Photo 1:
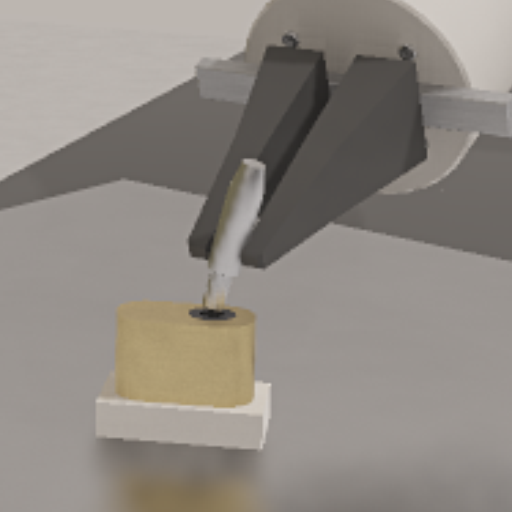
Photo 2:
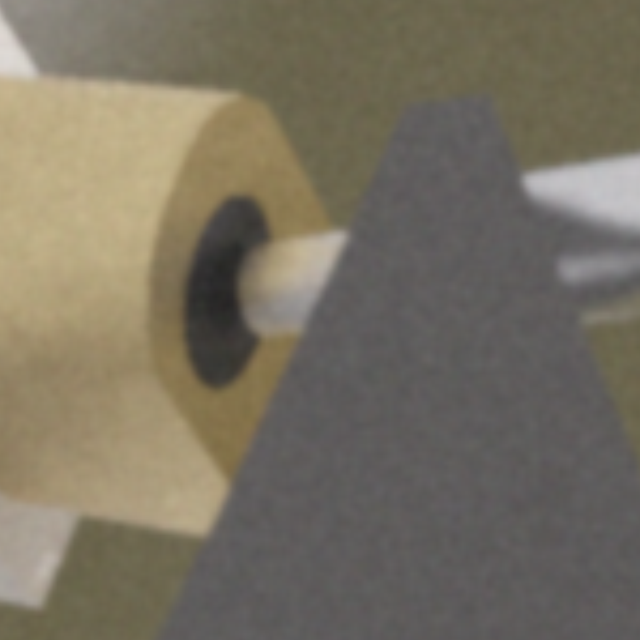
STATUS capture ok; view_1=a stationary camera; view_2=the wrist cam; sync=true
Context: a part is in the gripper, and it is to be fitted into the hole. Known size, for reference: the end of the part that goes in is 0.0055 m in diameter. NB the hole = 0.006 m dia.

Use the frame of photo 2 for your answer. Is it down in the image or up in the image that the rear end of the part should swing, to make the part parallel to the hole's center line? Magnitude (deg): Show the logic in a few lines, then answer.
Tip at [254, 292]
20 mm back along its center line: [534, 251]
If it were straight, that would be at [557, 330]
The difference has a component of 75.3 px up in the image
At about 17.68 px/mm, that's 75.3 / 17.68 = 4.3 mm
Its rear end leans asin(4.3 / 20) = 12° that way, so its tip points down in the image
Answer: 12° down
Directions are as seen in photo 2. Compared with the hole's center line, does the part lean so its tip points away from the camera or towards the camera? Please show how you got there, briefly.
If it were straight, the part would be seen about 64° from end-on
It's seen about 54° from end-on
Its rear end leans 64 - 54 = 10° towards the camera, so its tip points away from the camera
Answer: away
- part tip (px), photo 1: [211, 308]
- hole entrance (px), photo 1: [212, 314]
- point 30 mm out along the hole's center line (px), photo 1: [214, 197]
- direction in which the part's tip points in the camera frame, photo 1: [-0.22, 0.94, 0.27]
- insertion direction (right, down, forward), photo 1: [0.00, 0.99, 0.11]
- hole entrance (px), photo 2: [229, 290]
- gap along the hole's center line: 1.6 mm
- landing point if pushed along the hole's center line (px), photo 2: [231, 289]
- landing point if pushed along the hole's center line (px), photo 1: [211, 314]
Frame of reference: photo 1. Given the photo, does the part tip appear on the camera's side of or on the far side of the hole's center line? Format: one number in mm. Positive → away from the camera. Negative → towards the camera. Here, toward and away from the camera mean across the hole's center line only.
-0.2
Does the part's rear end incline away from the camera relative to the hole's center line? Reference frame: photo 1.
no
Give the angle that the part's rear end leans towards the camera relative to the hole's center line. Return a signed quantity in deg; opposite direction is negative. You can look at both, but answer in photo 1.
+8
